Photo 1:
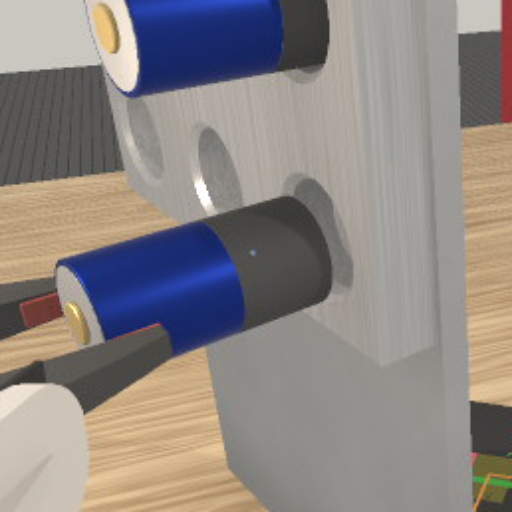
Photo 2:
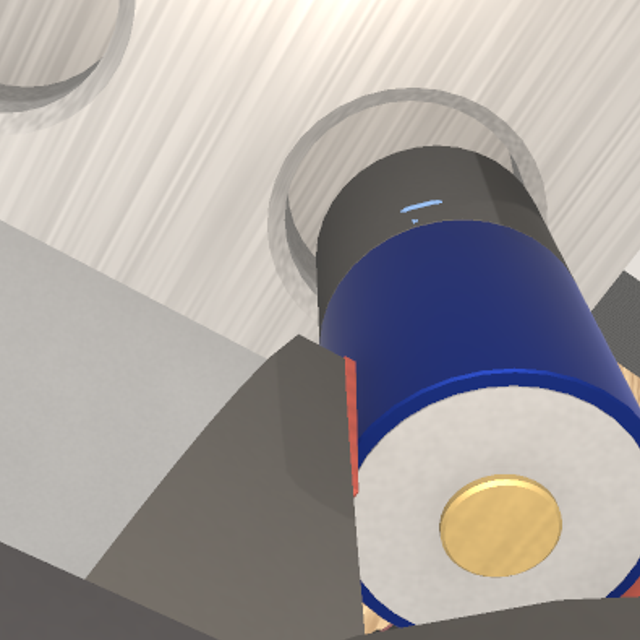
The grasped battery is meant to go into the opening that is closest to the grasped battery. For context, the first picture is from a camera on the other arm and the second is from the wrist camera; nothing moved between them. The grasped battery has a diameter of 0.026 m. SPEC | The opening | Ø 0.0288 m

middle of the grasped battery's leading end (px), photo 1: (302, 249)
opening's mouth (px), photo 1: (315, 240)
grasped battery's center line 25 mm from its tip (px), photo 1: (200, 283)
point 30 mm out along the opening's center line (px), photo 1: (193, 277)
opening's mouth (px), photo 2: (406, 227)
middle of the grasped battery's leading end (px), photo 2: (429, 255)
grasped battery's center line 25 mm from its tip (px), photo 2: (457, 361)
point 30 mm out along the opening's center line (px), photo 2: (427, 344)
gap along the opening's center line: 5 mm
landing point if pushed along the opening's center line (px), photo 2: (426, 238)
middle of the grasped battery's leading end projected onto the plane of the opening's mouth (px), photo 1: (321, 243)

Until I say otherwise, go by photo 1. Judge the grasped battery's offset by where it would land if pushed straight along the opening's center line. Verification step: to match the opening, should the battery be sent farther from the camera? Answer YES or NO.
YES

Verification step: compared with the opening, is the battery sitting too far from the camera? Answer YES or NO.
NO

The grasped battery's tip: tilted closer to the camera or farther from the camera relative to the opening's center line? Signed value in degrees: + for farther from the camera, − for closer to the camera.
1

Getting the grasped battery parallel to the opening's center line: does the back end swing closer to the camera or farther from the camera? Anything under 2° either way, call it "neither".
neither

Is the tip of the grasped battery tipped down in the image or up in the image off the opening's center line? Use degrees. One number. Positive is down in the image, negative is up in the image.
-1

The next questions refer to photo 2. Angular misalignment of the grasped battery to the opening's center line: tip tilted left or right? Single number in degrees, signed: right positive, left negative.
-1
